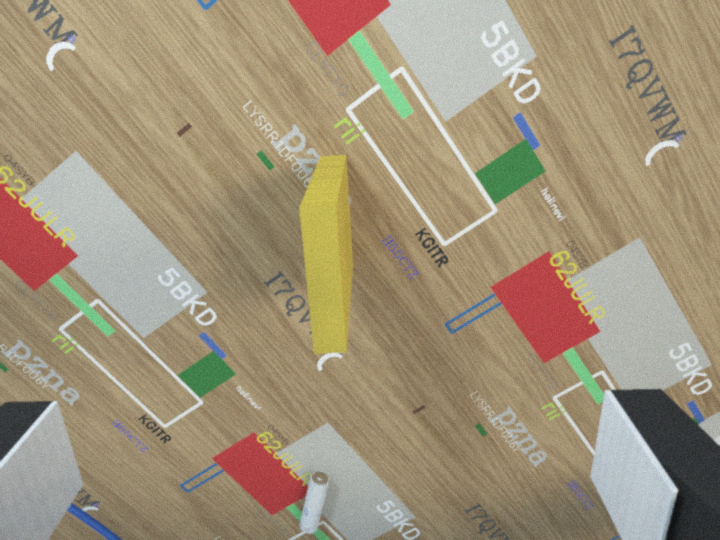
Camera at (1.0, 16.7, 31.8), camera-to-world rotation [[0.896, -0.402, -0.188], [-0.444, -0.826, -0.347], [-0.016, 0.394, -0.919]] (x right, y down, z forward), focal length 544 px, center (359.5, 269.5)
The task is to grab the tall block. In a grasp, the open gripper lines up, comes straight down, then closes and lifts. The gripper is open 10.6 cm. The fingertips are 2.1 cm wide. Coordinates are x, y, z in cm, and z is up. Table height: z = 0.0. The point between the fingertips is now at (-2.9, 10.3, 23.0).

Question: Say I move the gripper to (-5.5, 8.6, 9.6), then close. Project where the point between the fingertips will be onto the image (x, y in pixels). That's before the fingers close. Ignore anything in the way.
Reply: (317, 282)

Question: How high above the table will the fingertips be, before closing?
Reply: 9.6 cm

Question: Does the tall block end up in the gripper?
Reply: Yes.
